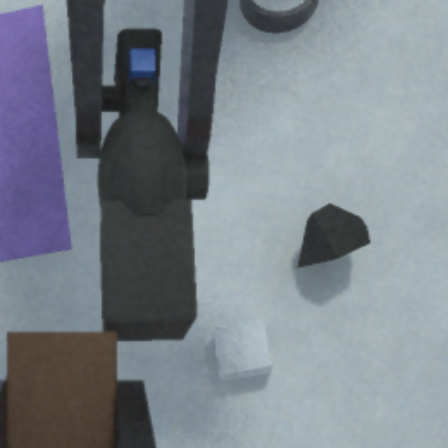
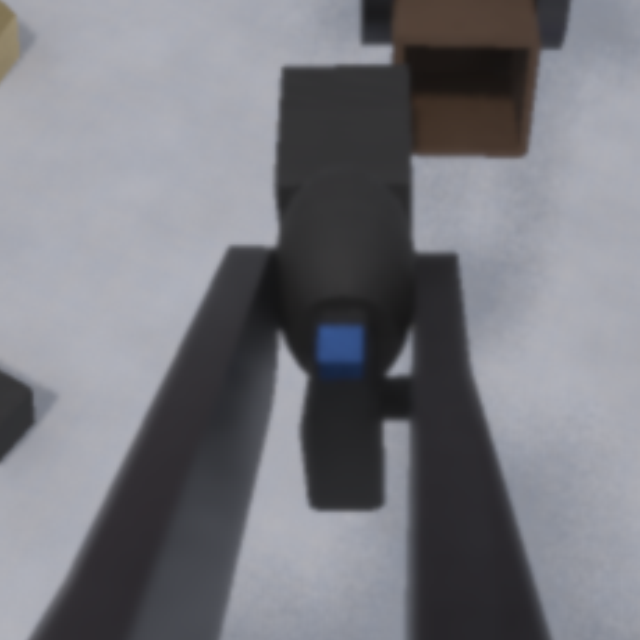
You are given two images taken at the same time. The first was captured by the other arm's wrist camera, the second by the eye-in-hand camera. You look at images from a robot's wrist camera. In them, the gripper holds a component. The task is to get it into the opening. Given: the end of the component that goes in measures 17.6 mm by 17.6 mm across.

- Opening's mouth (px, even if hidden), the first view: (64, 337)
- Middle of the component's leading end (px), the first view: (147, 331)
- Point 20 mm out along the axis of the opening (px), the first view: (64, 238)
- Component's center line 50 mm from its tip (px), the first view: (138, 101)
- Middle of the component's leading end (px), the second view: (346, 110)
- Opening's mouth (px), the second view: (463, 99)
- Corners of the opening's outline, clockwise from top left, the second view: (403, 44), (530, 47), (518, 150), (400, 148)
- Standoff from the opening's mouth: 1.4 mm
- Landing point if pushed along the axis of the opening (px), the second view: (347, 104)
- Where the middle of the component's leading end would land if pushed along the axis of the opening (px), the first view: (147, 338)
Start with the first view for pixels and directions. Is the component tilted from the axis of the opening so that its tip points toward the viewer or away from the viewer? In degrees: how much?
Toward, 7 degrees
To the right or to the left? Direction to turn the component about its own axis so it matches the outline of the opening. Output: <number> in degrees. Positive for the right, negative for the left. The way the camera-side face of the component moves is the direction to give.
-2
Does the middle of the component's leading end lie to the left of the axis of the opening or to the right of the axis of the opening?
Right
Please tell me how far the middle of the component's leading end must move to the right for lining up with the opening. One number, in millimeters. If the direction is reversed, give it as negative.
-16.8
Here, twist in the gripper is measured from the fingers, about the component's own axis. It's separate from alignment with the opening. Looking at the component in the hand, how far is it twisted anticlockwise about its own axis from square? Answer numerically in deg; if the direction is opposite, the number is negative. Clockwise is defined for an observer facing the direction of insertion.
+1
